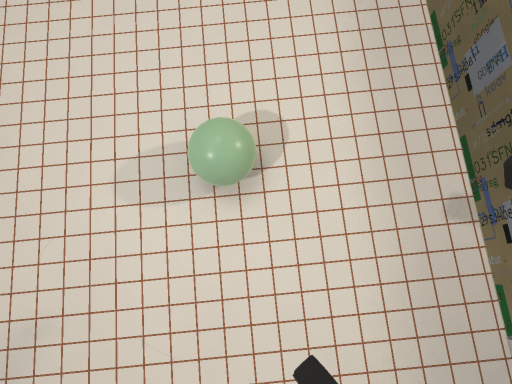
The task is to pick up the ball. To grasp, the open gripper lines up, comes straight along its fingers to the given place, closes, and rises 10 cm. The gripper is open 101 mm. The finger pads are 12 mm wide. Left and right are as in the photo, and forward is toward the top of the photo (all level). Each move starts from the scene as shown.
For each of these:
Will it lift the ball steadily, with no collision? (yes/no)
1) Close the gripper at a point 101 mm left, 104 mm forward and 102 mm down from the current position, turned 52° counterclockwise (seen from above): no
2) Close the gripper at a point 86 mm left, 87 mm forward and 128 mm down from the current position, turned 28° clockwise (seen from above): yes
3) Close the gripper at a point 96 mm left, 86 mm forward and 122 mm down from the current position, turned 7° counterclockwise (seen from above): yes
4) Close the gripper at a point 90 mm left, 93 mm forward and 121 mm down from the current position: yes
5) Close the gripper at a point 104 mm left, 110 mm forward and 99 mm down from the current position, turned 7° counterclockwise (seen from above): no
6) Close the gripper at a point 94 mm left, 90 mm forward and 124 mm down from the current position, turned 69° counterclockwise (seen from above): yes
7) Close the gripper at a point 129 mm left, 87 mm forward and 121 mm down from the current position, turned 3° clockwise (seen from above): no
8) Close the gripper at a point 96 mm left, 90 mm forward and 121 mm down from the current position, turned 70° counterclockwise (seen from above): yes
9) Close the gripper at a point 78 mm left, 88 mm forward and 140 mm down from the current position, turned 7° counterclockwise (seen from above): yes
